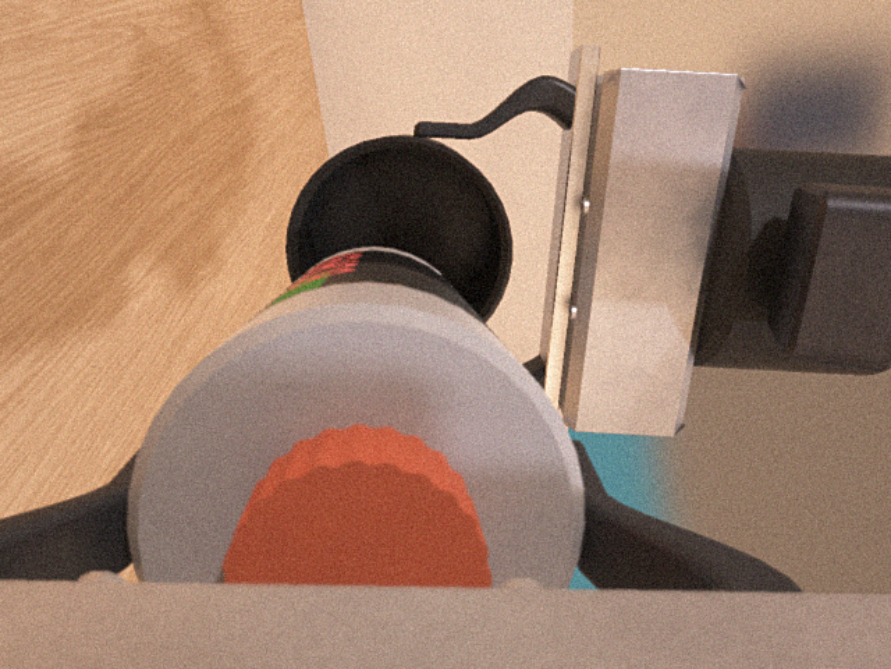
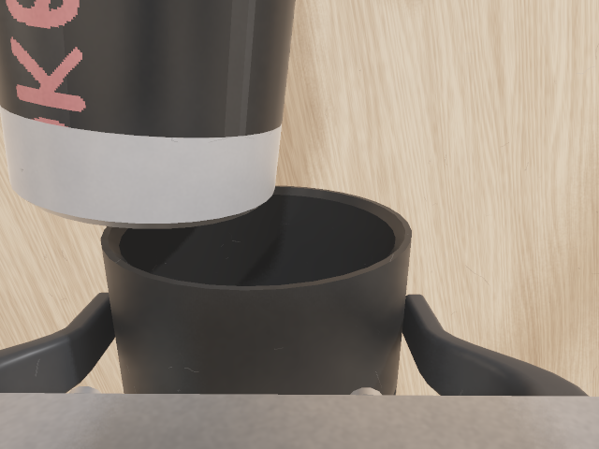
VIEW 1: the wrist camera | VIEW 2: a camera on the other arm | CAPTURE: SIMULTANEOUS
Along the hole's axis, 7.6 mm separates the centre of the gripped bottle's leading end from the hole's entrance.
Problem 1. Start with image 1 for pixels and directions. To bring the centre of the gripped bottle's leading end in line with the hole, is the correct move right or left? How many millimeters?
Right, 8.1 mm

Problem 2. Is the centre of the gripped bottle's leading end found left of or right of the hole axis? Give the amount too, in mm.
Left, 8.1 mm

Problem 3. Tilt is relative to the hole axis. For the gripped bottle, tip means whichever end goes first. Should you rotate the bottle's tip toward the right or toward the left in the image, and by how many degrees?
Toward the right, 4°

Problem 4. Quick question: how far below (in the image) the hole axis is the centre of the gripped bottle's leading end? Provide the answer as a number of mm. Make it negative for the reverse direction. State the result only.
26.4

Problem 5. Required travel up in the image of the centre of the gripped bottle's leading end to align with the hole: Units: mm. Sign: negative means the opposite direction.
26.4

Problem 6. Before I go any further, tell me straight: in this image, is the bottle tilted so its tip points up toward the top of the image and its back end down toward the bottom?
No

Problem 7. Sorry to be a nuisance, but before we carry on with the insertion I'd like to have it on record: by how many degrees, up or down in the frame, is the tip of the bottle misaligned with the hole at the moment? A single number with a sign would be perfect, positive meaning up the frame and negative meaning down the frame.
-6°
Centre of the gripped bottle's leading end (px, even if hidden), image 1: x=374, y=343
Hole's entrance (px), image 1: x=399, y=254
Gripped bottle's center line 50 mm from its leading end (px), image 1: x=371, y=386
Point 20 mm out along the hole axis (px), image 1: x=396, y=268
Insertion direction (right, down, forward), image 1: [-0.01, -0.31, 0.95]
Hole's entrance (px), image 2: x=260, y=221
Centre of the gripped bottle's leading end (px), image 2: x=153, y=182
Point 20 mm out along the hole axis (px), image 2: x=258, y=136
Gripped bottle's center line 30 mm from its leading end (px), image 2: x=153, y=53
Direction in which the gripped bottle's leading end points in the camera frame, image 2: [-0.12, 0.91, 0.39]
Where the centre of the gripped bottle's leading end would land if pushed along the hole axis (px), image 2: x=156, y=212
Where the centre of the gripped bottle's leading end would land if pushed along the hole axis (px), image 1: x=376, y=336

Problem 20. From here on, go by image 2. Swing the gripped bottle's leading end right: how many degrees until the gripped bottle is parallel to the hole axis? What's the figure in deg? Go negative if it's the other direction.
6

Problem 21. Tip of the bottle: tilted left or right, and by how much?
Left by 6°
